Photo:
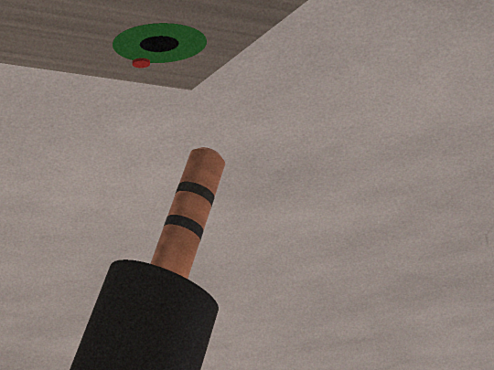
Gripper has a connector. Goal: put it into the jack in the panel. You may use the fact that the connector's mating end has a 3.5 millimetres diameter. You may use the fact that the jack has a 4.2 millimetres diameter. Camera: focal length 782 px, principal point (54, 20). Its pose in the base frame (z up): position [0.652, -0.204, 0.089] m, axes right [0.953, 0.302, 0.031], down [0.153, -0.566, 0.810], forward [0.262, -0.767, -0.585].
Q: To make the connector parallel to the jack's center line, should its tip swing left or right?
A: Left

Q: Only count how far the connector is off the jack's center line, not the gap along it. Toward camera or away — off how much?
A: 1.9 mm toward the camera.

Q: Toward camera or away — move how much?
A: 1.9 mm away from the camera.

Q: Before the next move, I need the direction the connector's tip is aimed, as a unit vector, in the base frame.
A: [0.40, 0.13, -0.91]

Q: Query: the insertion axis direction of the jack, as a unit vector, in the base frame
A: [0.00, 0.16, -0.99]

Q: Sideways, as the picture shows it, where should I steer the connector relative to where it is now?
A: Further left

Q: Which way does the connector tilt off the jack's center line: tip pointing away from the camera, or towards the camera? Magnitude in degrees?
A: 12° away

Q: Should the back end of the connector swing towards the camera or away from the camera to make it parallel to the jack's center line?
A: Away

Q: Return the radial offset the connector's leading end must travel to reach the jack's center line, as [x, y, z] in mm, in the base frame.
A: [-3.0, -3.6, -0.6]

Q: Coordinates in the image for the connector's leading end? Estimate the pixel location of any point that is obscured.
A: (209, 154)

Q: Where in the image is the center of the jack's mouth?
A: (159, 43)

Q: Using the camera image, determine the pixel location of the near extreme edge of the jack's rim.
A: (158, 35)

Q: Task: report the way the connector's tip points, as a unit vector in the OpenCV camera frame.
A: [0.39, -0.75, 0.53]

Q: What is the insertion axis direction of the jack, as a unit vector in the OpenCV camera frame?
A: [0.02, -0.89, 0.45]

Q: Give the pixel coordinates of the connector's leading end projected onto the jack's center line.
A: (164, 161)

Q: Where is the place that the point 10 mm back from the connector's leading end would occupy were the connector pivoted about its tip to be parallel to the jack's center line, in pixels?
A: (216, 260)

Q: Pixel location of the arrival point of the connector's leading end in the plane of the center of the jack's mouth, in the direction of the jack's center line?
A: (200, 33)
